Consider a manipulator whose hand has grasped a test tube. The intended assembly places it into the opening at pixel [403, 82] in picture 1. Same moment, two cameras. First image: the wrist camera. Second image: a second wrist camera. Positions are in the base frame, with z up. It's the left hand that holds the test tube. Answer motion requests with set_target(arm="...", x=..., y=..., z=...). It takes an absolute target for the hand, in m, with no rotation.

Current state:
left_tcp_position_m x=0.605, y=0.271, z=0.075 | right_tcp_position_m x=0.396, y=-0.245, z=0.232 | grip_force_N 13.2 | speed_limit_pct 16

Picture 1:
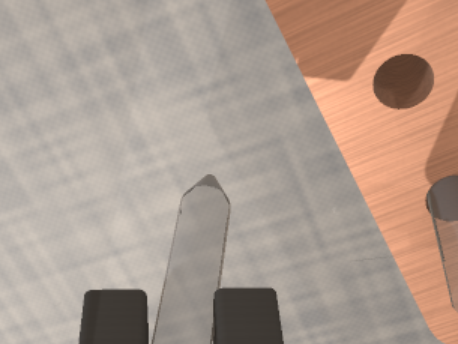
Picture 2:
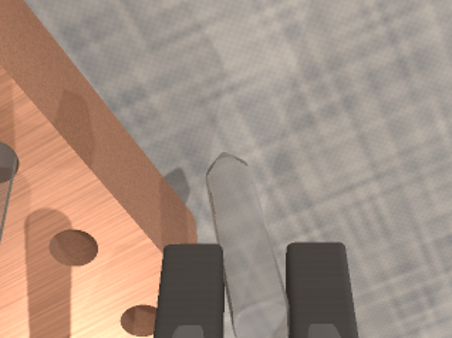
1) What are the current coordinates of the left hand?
x=0.605, y=0.271, z=0.075
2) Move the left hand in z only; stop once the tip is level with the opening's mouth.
set_target(arm="left", x=0.605, y=0.271, z=0.075)
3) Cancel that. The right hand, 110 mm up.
set_target(arm="right", x=0.396, y=-0.245, z=0.342)
